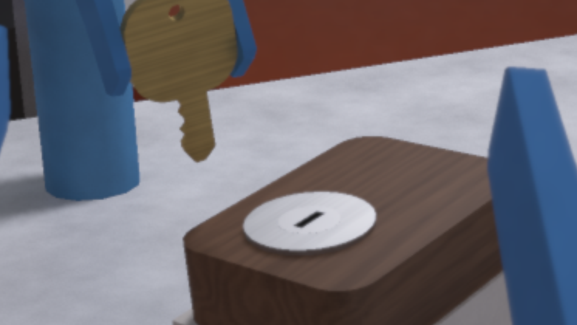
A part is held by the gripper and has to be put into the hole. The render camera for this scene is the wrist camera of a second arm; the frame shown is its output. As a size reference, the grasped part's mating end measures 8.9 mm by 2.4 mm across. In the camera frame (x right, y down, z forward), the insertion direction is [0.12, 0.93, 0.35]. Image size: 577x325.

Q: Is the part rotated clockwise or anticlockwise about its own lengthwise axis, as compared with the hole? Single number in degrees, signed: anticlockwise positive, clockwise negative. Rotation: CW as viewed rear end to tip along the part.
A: -27
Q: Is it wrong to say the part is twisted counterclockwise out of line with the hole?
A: Yes
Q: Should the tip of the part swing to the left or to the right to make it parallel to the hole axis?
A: Left
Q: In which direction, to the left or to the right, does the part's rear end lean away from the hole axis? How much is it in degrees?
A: 2 degrees left
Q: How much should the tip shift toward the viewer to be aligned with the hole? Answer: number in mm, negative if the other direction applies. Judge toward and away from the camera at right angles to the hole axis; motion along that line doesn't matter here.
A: 21.2
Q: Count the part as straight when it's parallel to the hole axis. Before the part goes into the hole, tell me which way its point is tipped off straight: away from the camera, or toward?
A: Away
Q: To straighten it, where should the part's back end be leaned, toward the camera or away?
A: It should be leaned away from the camera.
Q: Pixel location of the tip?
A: [199, 159]
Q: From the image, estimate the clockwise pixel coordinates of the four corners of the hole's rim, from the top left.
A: [292, 226], [316, 211], [325, 213], [301, 228]
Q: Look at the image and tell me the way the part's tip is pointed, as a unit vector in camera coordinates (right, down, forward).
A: [0.15, 0.88, 0.44]
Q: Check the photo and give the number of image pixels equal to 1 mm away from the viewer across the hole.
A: 1.8
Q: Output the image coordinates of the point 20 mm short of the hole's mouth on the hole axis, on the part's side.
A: [301, 141]
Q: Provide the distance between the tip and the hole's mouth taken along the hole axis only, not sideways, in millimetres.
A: 9.8
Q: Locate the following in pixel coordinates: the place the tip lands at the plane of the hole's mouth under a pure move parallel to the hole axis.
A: [204, 195]
